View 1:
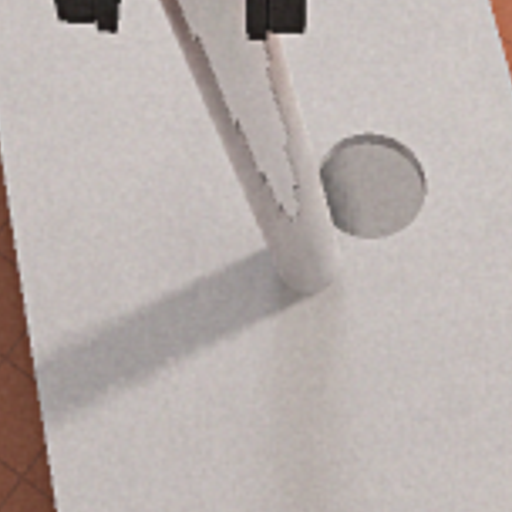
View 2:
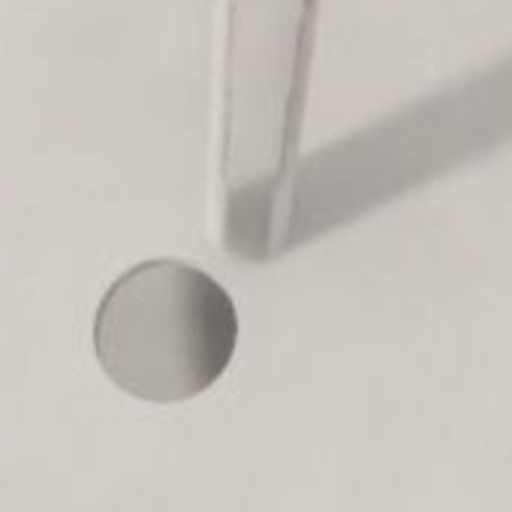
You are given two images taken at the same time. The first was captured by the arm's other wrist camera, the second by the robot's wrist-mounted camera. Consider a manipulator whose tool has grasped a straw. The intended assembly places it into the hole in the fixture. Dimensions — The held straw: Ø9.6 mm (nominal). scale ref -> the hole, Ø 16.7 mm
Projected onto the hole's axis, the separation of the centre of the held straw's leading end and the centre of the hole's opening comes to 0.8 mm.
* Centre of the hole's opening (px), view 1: [369, 185]
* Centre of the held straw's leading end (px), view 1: [308, 260]
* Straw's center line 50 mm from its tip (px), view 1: [277, 171]
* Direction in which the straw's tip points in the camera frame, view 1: [0.12, 0.32, 0.94]
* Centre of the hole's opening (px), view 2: [165, 329]
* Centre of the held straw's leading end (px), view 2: [247, 225]
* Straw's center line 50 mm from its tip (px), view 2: [262, 60]
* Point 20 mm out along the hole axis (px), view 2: [146, 293]
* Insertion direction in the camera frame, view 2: [0.02, 0.41, 0.91]
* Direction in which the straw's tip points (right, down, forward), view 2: [-0.07, 0.49, 0.87]
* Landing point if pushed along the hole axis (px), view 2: [248, 227]
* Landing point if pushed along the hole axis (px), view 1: [308, 262]
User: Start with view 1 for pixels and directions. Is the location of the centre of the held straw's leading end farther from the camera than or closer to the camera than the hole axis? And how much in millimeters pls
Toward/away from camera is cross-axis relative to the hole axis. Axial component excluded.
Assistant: Closer, 12.9 mm
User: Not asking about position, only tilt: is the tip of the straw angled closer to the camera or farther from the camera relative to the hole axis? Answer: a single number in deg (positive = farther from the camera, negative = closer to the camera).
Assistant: 6
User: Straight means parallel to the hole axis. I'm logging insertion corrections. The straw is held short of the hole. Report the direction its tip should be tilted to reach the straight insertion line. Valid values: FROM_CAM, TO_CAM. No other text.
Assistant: TO_CAM
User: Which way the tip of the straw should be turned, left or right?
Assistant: It should be turned to the left.
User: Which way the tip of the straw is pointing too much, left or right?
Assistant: It points too much to the right.
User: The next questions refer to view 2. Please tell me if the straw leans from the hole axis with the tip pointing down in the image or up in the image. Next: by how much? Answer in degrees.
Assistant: Down, 5°
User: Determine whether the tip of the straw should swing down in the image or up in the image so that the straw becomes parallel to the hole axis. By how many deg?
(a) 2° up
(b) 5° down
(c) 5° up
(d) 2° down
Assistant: c
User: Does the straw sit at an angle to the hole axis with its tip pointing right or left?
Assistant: Left
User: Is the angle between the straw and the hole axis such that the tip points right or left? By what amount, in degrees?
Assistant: Left, 6°
